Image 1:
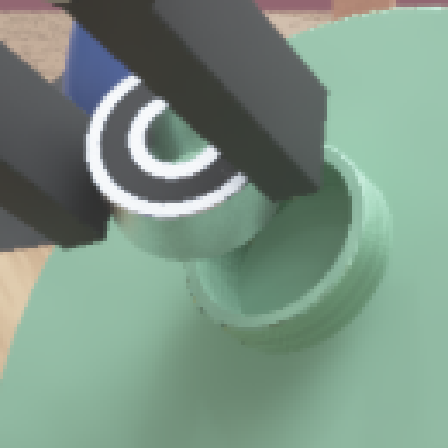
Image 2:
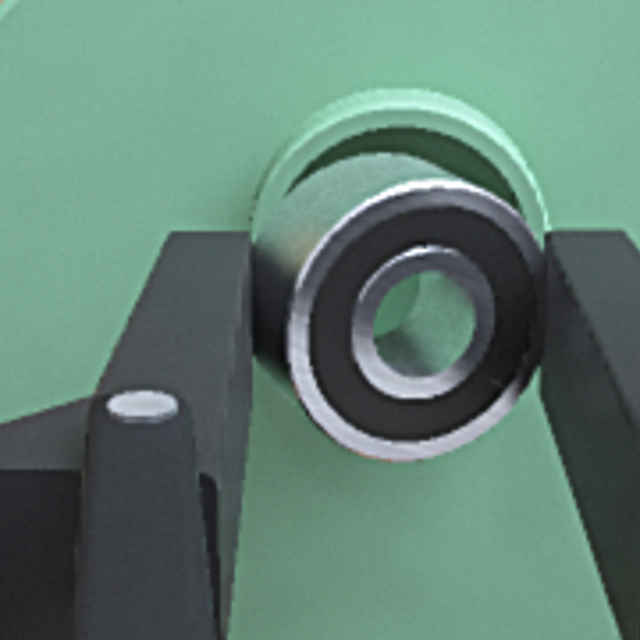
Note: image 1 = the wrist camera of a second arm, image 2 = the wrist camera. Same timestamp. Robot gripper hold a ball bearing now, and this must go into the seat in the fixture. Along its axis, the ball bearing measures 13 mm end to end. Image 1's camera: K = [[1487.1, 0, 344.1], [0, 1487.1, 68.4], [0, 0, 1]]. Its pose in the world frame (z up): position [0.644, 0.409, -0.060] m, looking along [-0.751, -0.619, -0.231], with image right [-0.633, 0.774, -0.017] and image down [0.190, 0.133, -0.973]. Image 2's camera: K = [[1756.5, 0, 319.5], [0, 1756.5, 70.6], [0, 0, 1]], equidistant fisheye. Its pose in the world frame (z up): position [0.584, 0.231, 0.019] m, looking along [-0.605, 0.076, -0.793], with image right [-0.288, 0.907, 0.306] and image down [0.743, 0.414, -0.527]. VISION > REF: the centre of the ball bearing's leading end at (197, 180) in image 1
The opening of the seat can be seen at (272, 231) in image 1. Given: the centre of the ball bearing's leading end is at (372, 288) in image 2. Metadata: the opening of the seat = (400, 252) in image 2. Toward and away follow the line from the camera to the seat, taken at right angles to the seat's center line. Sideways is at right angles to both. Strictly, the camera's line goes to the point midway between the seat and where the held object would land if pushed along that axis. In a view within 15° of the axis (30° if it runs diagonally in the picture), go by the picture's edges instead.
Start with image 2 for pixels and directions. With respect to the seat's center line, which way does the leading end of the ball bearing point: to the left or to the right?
Left
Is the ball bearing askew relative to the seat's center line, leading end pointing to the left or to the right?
Left
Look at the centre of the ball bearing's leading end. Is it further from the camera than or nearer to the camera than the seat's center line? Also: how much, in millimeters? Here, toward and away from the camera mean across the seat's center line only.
Nearer, 1.6 mm
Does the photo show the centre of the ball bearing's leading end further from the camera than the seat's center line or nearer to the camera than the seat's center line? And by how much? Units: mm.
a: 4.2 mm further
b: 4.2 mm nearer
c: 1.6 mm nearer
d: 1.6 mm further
c
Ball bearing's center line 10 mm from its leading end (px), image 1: (182, 143)
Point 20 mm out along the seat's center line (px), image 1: (202, 169)
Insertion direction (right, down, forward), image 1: [0.47, 0.53, 0.71]
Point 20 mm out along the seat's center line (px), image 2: (409, 310)
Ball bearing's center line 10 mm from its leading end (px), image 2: (413, 317)
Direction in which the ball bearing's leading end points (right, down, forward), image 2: [-0.36, -0.16, 0.92]
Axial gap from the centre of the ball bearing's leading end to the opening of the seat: 16.3 mm
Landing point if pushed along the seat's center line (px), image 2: (367, 242)
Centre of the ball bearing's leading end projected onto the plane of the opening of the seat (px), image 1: (253, 229)
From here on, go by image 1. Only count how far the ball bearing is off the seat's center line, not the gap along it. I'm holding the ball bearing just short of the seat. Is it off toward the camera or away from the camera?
It's off away from the camera.
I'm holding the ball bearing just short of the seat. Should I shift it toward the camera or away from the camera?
I should shift it toward the camera.
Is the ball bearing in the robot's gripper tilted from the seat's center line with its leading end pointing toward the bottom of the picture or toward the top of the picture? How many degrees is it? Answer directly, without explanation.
Down, 15°
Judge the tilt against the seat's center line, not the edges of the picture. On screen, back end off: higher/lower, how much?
Higher, 15°
